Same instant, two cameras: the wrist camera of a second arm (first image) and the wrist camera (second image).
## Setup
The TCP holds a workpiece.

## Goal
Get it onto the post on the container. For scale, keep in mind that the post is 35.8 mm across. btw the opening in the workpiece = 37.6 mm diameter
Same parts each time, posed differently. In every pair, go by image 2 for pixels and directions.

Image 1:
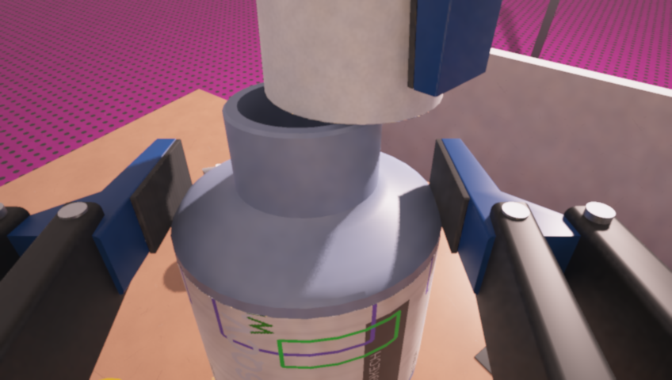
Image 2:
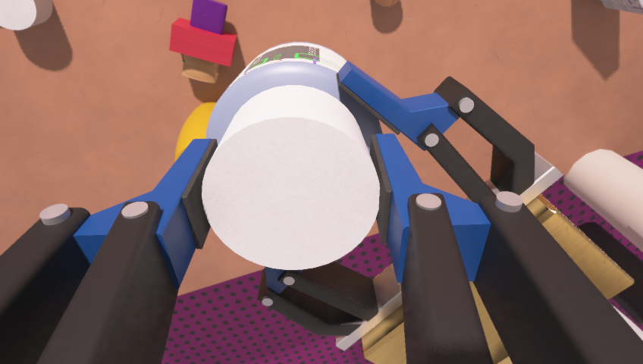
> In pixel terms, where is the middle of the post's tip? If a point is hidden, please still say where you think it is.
(290, 189)

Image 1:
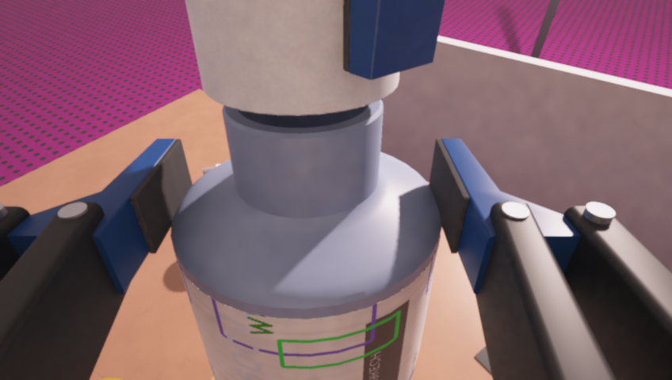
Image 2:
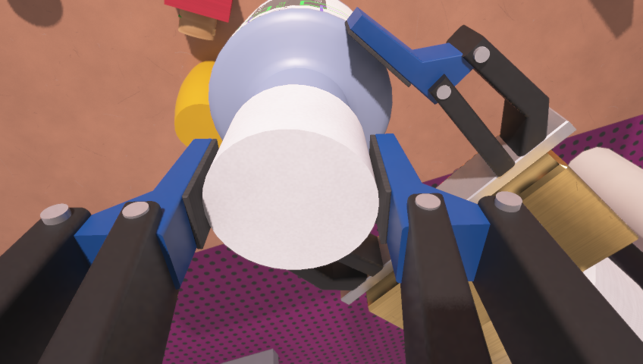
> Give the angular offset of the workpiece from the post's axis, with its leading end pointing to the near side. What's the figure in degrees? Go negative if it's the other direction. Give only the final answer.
0.0
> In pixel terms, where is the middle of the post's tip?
(297, 143)
